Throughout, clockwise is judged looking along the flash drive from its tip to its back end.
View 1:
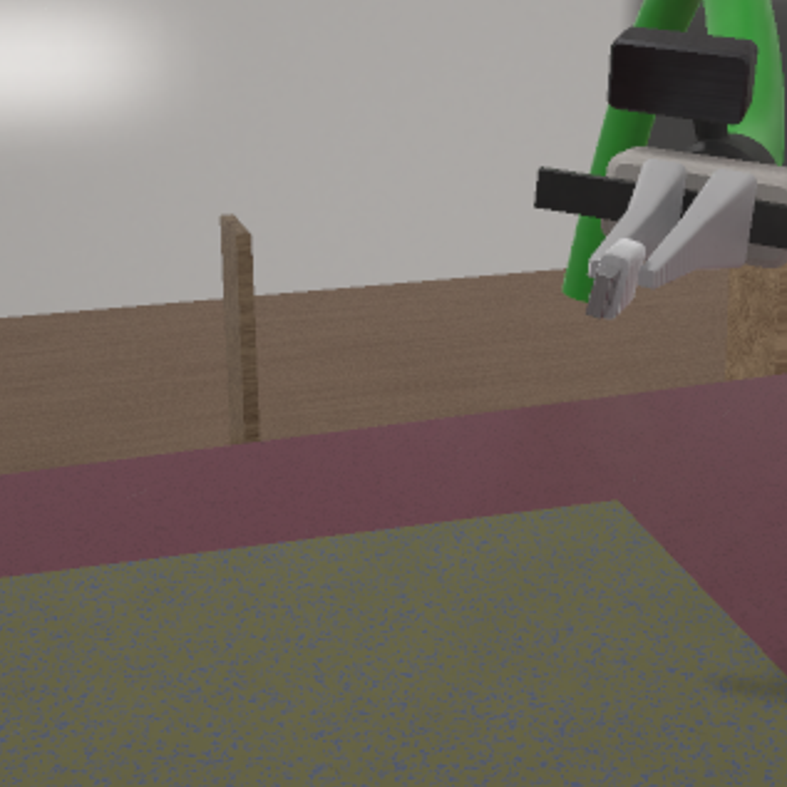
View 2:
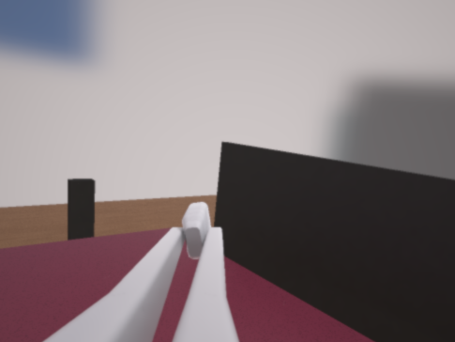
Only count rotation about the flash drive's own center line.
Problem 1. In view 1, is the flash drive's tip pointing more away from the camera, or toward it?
toward
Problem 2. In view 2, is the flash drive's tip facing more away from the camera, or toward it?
away
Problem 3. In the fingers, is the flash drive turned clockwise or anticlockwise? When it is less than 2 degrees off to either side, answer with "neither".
clockwise
